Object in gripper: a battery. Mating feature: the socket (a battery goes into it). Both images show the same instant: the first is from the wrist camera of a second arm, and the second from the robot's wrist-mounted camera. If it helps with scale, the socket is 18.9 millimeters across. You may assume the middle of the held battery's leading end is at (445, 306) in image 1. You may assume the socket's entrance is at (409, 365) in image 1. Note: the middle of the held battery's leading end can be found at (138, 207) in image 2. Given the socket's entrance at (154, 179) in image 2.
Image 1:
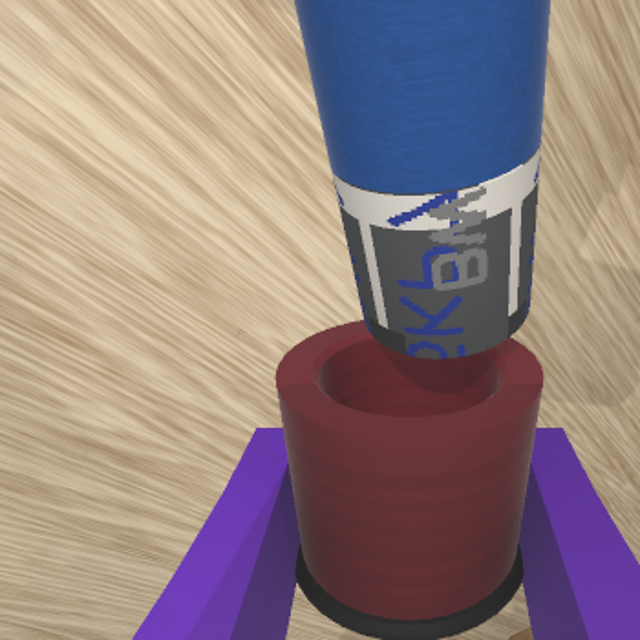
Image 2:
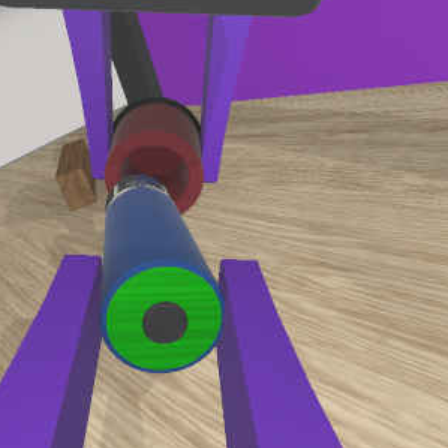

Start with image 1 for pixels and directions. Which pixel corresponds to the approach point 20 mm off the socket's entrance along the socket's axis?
(409, 150)
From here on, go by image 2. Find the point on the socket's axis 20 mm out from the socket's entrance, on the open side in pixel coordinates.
(151, 216)
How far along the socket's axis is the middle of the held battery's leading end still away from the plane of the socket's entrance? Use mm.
4 mm
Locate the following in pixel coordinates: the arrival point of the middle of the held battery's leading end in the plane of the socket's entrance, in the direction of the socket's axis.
(139, 200)
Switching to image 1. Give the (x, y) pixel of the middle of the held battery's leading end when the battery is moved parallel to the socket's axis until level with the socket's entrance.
(444, 339)
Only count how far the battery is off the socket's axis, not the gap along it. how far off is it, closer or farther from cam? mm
farther, 7 mm
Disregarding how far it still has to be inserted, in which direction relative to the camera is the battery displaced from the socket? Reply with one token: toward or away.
away
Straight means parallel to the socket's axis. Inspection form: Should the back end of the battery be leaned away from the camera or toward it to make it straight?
The back end should be leaned 16° away from the camera.
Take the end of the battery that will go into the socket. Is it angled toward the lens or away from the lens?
Away from the lens
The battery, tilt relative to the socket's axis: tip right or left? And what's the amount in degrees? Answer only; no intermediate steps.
right, 6°
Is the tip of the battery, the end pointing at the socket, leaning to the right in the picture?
Yes
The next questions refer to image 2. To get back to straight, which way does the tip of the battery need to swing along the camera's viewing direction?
Toward the camera
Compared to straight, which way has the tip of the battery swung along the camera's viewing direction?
Away from the camera
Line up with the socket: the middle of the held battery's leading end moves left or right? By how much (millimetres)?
right, 3 mm
